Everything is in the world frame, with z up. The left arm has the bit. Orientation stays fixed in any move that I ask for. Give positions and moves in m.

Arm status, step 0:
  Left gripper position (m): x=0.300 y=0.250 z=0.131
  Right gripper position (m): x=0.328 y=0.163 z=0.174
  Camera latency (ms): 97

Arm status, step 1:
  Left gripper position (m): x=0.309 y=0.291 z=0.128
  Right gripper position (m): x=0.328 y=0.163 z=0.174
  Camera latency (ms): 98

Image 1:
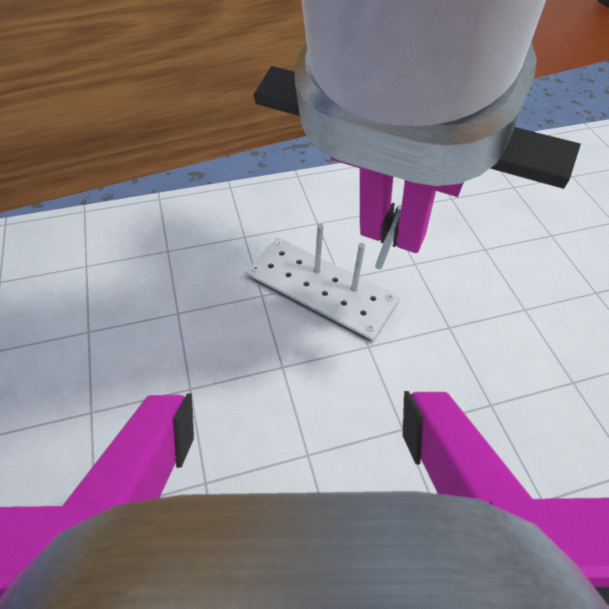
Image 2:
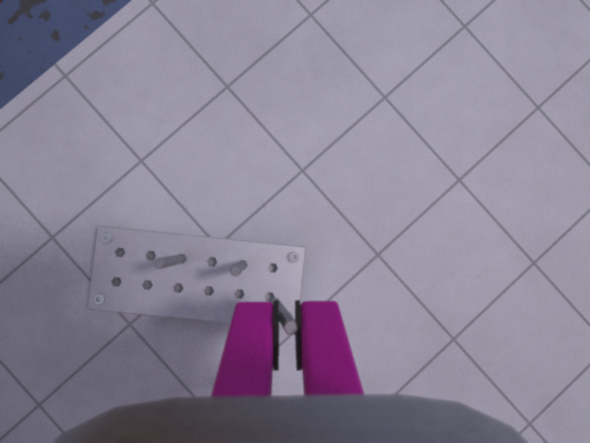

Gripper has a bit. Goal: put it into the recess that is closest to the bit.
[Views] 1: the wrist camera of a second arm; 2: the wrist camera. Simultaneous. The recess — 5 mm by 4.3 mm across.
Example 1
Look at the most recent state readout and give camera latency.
98 ms

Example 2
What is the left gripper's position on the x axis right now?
0.309 m

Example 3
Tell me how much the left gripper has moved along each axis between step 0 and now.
x=0.009 y=0.041 z=-0.003

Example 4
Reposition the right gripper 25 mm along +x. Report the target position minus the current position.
x=0.025 y=0.000 z=0.000
